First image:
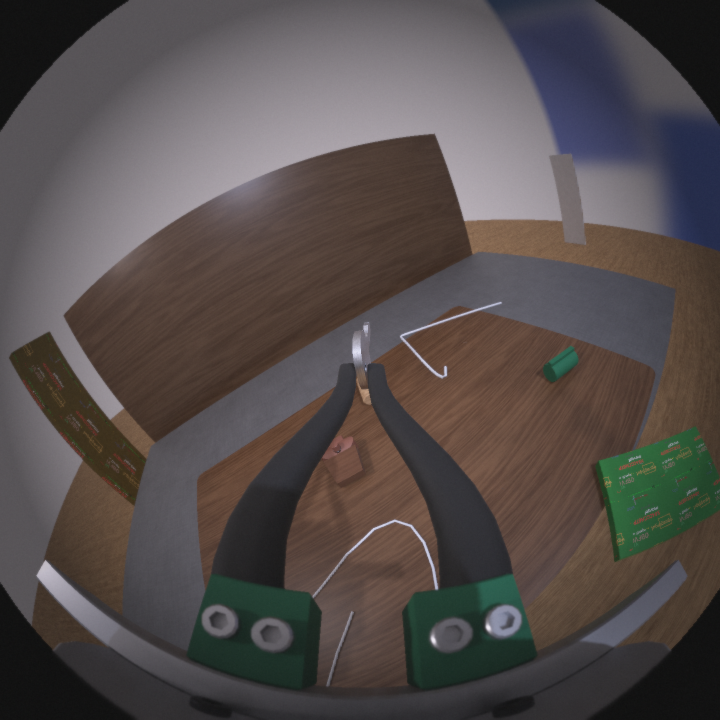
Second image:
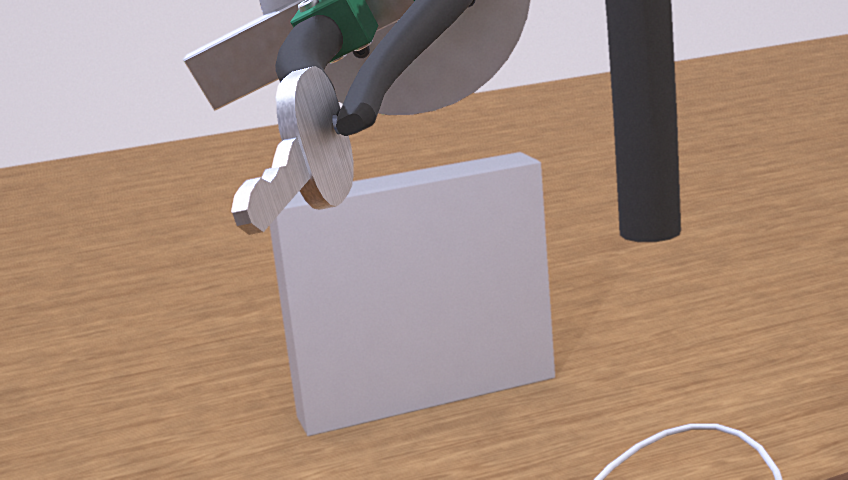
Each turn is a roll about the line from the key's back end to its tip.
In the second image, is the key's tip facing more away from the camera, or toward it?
Toward
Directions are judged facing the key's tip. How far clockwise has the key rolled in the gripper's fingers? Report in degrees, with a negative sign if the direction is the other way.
+11.3
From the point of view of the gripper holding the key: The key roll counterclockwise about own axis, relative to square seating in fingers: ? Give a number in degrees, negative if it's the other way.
+11.3
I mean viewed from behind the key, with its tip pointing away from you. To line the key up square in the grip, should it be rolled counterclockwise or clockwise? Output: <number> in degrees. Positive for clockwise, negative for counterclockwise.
+11.3
